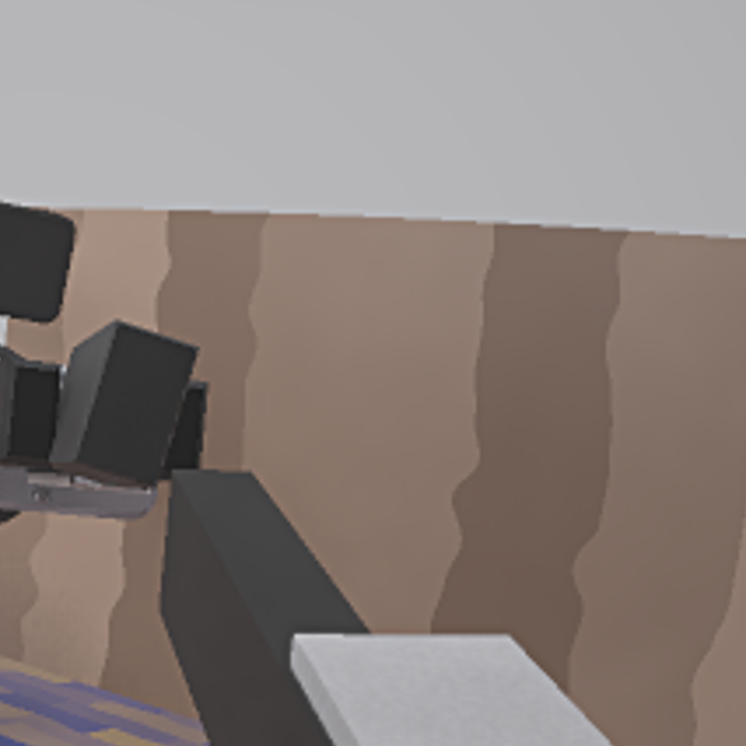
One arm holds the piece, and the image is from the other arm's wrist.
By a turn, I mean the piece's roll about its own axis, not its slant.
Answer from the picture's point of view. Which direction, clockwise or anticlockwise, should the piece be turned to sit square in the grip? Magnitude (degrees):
12° anticlockwise
